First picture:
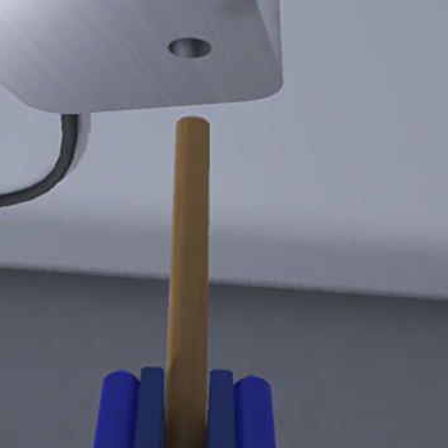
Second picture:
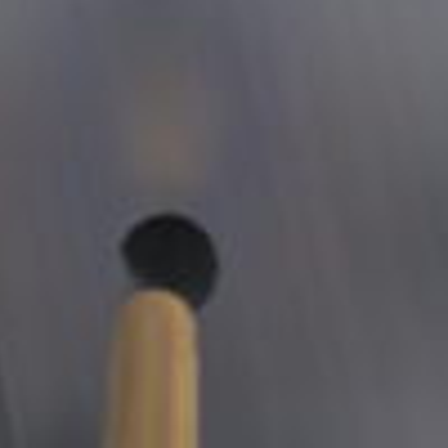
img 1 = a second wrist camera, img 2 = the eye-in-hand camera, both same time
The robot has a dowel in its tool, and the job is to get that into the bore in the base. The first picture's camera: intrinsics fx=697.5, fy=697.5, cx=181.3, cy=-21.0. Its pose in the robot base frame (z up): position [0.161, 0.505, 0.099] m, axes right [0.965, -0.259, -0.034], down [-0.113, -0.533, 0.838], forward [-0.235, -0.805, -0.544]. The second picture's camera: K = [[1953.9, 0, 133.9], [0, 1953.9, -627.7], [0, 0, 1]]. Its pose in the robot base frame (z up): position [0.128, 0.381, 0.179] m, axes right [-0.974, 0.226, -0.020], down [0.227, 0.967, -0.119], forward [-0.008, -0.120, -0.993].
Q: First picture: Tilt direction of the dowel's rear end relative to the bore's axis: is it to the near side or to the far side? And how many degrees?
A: 0°
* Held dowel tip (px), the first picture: (193, 121)
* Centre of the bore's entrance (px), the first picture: (189, 48)
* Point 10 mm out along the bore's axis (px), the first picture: (187, 114)
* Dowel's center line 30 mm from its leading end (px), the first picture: (186, 378)
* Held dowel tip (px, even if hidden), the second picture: (154, 330)
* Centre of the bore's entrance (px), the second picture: (167, 266)
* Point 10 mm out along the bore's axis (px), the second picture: (167, 325)
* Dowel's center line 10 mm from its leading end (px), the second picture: (152, 402)
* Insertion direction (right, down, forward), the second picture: [0.02, 0.12, 0.99]
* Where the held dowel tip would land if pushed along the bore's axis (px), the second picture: (156, 265)
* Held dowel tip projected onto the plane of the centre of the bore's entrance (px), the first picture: (194, 48)
